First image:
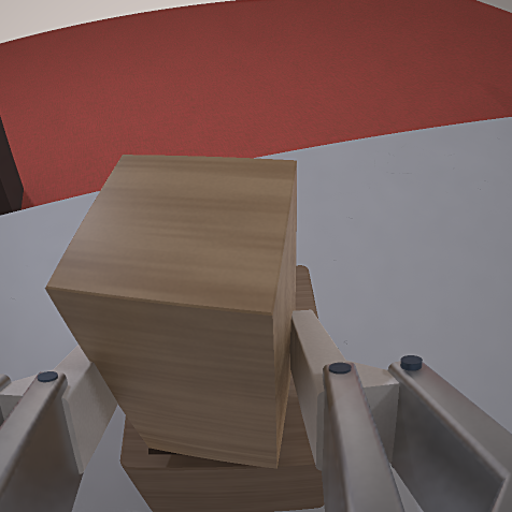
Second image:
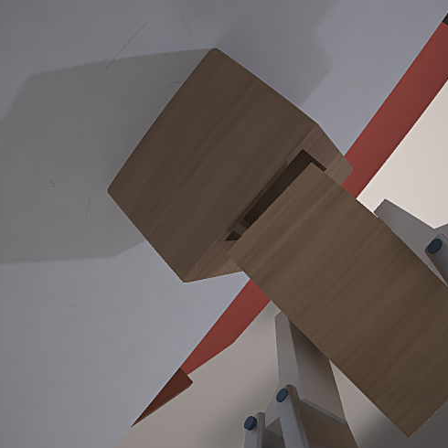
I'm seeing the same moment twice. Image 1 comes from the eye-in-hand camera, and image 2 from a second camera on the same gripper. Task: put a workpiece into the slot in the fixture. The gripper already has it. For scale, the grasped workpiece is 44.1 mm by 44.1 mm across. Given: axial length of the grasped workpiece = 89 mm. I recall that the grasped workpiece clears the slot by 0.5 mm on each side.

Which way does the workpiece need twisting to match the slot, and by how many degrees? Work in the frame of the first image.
Counterclockwise, 12°

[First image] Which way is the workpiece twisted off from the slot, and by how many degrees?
Clockwise, 12°

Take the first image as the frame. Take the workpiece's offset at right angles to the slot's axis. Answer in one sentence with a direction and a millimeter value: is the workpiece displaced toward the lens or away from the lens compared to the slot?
It is displaced 6.6 mm toward the lens.

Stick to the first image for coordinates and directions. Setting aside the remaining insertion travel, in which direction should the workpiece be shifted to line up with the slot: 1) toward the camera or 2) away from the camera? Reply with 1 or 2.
2

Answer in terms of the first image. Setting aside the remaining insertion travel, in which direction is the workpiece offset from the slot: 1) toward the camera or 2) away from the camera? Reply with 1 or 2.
1

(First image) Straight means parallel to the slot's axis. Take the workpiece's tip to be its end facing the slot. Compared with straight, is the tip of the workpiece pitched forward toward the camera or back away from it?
The tip is pitched back away from the camera.

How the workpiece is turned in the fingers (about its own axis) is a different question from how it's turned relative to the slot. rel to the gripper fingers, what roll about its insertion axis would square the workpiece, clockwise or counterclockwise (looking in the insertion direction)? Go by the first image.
counterclockwise

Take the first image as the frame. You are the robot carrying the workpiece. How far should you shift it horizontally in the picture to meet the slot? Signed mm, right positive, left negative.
-4.4 mm

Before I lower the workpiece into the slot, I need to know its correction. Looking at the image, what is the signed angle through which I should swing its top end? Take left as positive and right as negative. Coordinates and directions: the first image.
-3°

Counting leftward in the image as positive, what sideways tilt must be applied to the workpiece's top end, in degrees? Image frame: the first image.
-3°
